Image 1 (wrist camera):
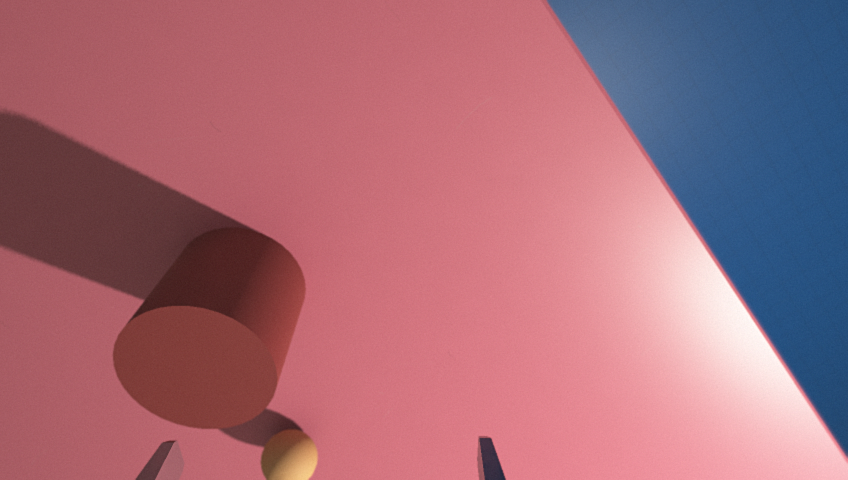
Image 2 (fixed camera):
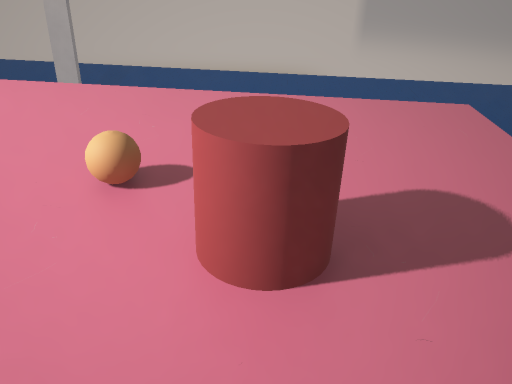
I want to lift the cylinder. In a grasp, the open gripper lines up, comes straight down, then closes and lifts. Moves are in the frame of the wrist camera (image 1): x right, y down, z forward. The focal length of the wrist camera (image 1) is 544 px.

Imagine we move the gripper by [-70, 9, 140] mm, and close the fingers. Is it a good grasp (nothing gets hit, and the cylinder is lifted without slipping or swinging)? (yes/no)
no

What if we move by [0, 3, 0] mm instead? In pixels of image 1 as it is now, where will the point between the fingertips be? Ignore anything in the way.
[329, 461]

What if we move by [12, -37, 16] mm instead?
[379, 306]
